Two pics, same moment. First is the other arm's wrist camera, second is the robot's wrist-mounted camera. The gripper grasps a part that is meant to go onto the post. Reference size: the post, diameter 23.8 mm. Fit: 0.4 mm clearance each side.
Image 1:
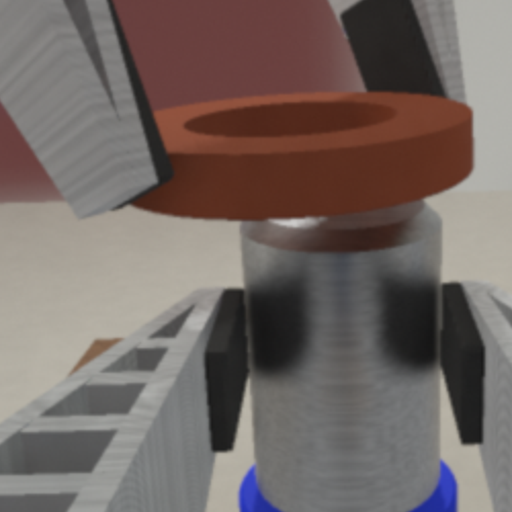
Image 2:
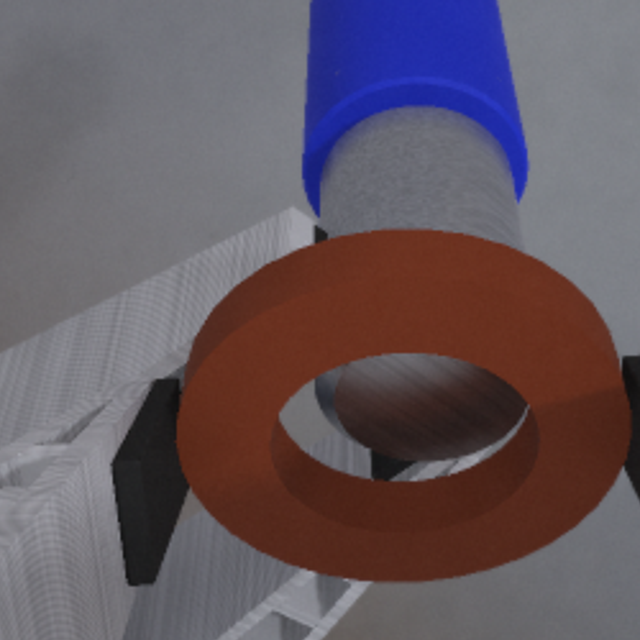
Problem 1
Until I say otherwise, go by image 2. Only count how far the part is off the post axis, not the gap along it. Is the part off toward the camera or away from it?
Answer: toward

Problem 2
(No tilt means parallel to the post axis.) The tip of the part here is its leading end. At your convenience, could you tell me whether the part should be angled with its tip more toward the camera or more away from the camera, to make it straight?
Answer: Toward

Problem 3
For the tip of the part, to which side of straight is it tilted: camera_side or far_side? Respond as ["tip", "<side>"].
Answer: ["tip", "far_side"]

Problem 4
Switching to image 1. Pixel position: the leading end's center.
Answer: (295, 173)

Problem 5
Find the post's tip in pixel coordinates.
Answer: (340, 205)

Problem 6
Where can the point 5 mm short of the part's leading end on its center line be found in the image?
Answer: (292, 130)

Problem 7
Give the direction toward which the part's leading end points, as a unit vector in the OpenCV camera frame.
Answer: [0.05, 0.95, 0.30]

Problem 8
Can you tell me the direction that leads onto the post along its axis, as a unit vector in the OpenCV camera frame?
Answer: [0.02, 0.95, 0.31]

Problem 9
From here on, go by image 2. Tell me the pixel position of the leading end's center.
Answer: (403, 398)

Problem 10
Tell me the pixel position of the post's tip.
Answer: (432, 399)

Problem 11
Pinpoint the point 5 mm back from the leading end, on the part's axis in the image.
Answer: (405, 437)

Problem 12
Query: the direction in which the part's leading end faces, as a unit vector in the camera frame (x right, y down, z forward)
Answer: [-0.04, -0.67, 0.74]

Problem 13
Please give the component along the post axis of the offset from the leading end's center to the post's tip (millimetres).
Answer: 4 mm

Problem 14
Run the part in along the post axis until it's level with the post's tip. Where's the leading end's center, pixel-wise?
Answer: (402, 370)

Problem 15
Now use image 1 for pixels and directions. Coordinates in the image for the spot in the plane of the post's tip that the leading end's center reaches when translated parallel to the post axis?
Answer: (296, 203)
